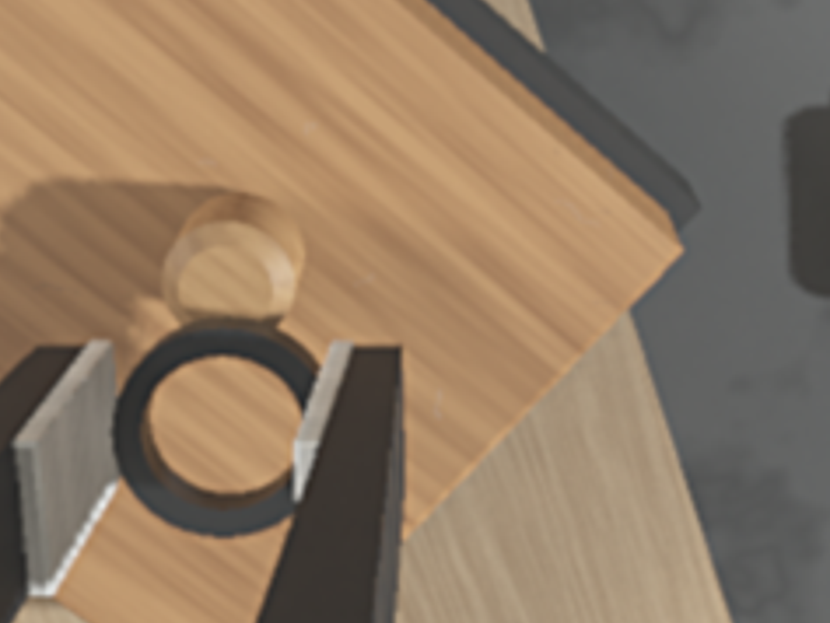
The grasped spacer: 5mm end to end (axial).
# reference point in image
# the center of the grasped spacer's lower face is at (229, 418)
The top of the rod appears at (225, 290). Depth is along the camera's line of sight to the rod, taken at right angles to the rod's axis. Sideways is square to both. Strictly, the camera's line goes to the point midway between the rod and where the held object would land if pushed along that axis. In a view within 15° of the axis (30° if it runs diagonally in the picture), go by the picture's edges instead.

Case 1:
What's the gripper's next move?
Tilt the grasped spacer's back end 5.2° away from the camera, pivoting on its leading end. Move the grasped spacer 4.9 mm left and 12.3 mm toward the camera. Then slide it straight on.
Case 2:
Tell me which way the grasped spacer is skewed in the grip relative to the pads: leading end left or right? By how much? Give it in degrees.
left, 4.1°
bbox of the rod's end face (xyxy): [178, 246, 272, 334]
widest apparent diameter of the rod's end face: 95 px
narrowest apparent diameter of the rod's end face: 87 px
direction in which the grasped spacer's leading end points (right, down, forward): [-0.07, -0.17, 0.98]
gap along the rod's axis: 2.2 mm
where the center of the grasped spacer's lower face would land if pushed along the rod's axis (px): (232, 409)
